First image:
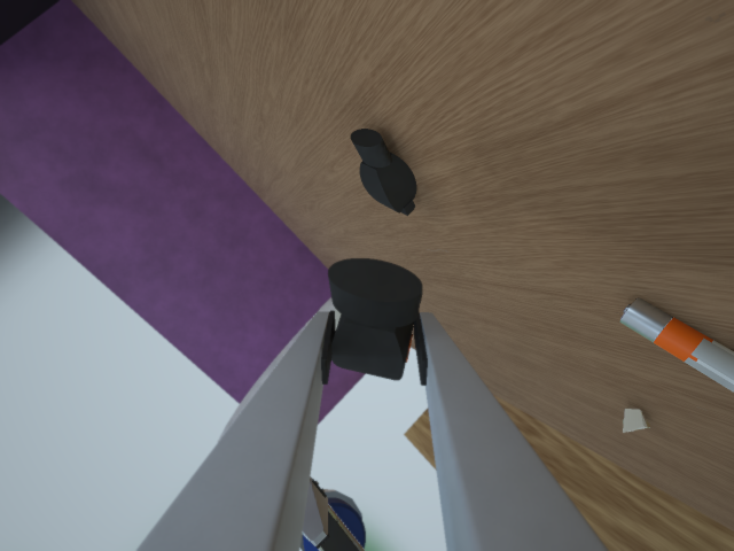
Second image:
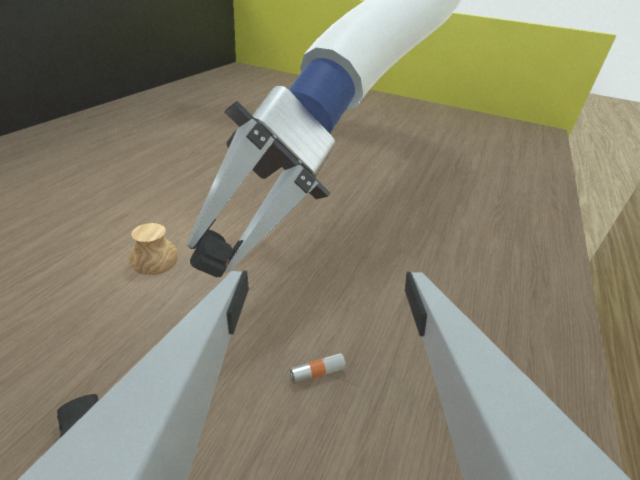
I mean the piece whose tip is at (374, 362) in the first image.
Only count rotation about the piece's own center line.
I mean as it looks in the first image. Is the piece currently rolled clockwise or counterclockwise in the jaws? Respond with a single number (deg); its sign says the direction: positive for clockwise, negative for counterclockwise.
13.0
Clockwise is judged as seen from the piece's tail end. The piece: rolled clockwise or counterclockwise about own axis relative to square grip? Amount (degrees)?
13.0° clockwise
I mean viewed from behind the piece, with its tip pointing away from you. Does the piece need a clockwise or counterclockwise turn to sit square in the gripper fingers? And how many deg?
13.0° counterclockwise
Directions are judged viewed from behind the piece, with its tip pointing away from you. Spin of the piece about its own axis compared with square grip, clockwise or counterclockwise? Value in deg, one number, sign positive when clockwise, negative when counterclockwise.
13.0
